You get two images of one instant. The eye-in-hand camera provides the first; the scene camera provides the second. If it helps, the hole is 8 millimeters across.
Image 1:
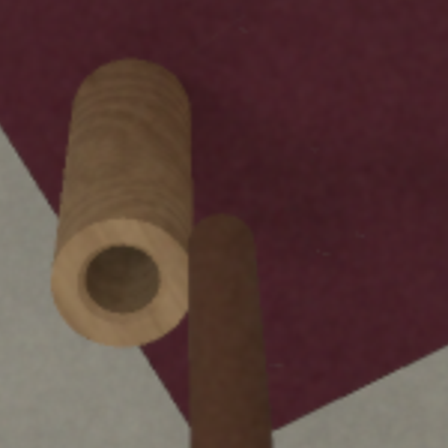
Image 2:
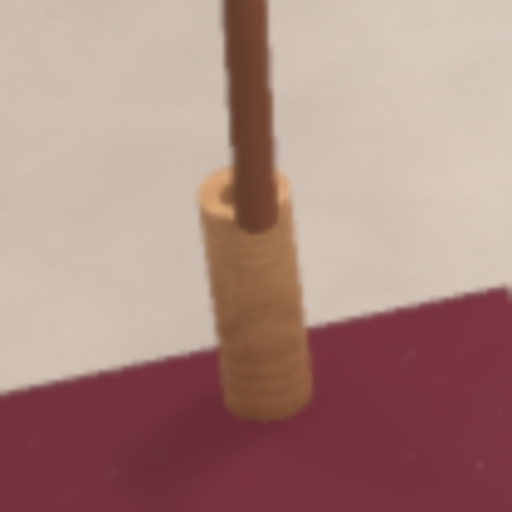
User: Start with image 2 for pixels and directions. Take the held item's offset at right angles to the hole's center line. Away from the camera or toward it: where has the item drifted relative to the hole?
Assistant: Toward it

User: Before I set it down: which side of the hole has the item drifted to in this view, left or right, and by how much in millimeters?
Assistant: Right, 1.6 millimeters

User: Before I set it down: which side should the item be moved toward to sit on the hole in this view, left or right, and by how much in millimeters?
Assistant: Left, 1.6 millimeters

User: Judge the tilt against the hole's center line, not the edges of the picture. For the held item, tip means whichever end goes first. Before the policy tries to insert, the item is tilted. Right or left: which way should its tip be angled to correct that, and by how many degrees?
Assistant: Right, 2.9 degrees

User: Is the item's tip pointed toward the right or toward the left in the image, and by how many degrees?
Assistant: Toward the left, 2.9°

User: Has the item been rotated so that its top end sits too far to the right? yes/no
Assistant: yes
